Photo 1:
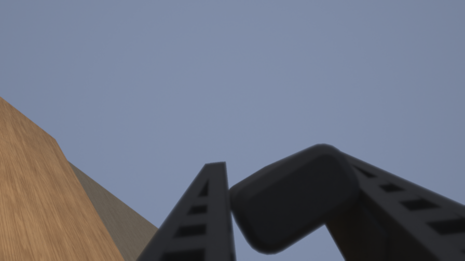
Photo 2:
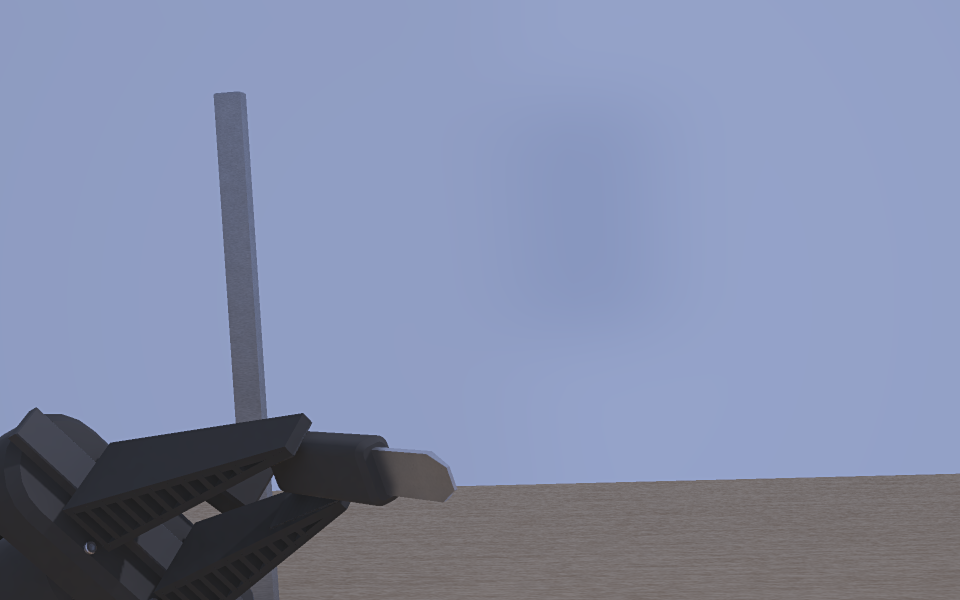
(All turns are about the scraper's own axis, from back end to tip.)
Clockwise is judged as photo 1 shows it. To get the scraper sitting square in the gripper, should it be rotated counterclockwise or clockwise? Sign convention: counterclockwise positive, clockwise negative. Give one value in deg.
-24
